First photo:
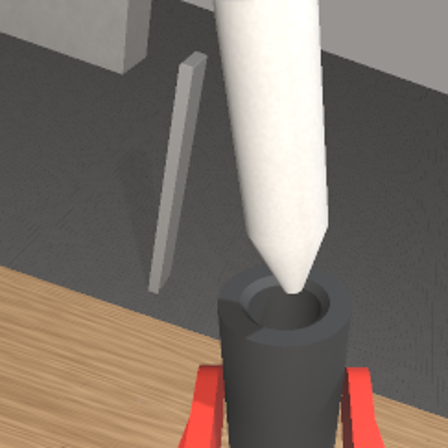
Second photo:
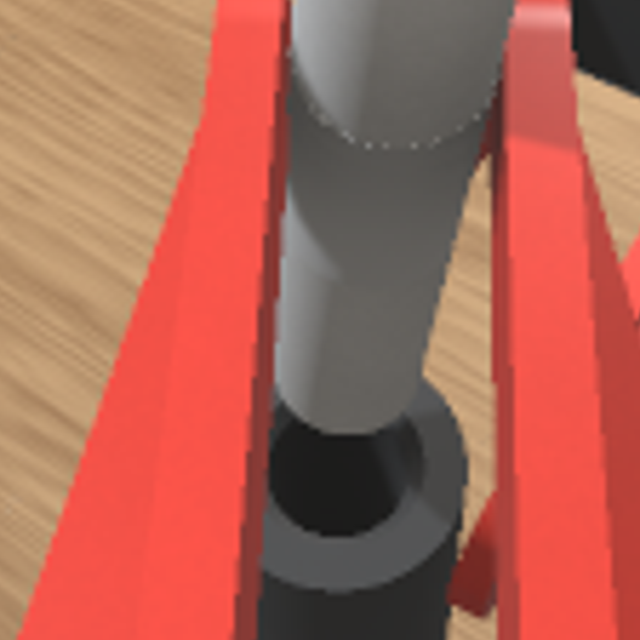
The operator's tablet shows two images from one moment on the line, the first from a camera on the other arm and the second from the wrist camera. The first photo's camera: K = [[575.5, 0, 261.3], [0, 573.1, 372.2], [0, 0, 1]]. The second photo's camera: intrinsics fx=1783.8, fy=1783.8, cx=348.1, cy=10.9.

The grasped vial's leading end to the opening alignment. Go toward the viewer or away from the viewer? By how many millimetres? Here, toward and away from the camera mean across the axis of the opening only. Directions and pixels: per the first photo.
Away, 3.2 mm
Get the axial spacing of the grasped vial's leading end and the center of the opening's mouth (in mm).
5.5 mm
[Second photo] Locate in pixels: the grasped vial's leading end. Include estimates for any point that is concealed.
(340, 408)
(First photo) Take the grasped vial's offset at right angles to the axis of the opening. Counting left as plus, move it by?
1.6 mm
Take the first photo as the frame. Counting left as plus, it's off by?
-1.6 mm
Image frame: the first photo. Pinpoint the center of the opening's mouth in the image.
(284, 300)
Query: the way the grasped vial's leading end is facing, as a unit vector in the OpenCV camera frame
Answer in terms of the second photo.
[-0.06, 0.53, 0.85]
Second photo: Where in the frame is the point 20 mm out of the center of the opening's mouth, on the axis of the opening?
(337, 373)
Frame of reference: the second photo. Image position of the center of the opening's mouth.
(337, 463)
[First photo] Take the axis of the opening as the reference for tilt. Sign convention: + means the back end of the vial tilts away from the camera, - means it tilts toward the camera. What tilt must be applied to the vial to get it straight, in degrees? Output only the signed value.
-5
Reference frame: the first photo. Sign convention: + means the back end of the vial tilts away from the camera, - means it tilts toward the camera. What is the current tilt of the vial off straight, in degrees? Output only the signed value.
+5
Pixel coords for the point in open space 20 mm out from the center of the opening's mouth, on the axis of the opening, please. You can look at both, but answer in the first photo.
(286, 212)
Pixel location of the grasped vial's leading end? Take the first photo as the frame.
(293, 288)
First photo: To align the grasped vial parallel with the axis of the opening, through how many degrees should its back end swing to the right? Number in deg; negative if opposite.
6
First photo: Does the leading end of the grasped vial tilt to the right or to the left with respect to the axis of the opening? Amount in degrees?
Right, 6°
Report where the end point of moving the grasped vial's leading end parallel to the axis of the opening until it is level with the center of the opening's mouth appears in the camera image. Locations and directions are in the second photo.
(340, 432)
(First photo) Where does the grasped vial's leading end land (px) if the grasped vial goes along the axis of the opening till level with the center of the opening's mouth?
(292, 310)
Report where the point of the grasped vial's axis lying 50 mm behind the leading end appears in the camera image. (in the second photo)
(372, 198)
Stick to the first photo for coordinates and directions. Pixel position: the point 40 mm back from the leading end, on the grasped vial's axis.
(271, 59)
